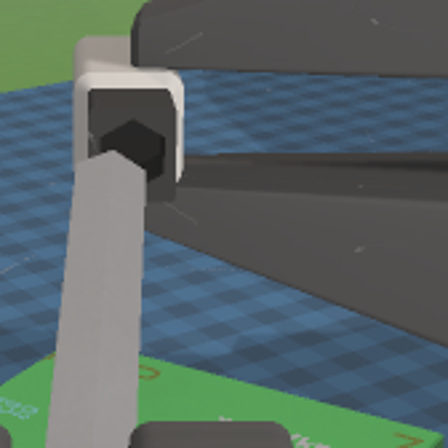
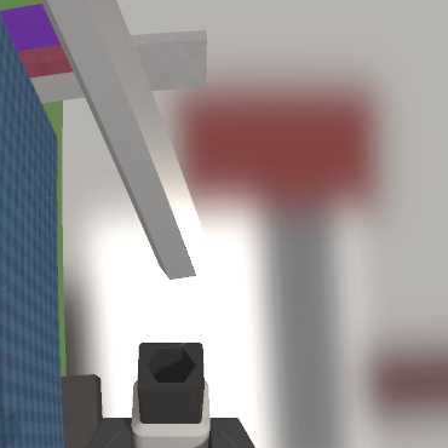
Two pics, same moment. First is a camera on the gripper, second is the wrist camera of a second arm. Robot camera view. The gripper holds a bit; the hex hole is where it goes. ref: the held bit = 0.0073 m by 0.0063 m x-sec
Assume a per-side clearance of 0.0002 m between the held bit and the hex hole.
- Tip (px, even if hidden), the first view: (109, 181)
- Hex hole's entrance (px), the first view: (132, 155)
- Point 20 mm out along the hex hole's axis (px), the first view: (141, 208)
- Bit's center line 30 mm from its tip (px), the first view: (93, 396)
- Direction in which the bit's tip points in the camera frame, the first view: [0.06, -0.60, 0.80]
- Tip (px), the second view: (186, 264)
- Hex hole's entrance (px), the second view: (170, 365)
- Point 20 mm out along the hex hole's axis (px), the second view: (170, 270)
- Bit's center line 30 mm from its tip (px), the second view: (103, 60)
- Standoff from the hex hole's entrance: 18 mm
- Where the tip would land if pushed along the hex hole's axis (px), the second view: (184, 350)
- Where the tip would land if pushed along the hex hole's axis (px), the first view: (104, 136)
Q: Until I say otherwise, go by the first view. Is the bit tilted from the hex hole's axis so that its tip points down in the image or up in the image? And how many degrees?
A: Up, 18°
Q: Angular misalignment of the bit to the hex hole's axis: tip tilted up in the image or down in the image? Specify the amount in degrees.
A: Up, 18°
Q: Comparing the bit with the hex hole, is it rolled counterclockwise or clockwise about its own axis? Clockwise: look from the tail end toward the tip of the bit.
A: Clockwise
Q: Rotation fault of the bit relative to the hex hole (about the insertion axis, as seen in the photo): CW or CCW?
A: CW
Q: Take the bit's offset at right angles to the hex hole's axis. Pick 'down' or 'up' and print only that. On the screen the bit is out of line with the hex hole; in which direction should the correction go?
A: down
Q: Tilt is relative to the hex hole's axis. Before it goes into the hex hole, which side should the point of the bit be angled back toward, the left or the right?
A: It should be angled back toward the left.
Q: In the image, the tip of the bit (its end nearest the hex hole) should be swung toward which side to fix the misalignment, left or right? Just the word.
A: left
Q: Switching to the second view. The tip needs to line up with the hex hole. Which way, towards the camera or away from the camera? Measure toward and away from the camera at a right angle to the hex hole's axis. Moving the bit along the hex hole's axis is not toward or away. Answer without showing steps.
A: Towards
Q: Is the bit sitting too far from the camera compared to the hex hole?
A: Yes
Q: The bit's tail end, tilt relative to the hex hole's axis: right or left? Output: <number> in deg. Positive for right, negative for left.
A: -18
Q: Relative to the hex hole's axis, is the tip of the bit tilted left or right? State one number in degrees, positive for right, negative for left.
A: 18
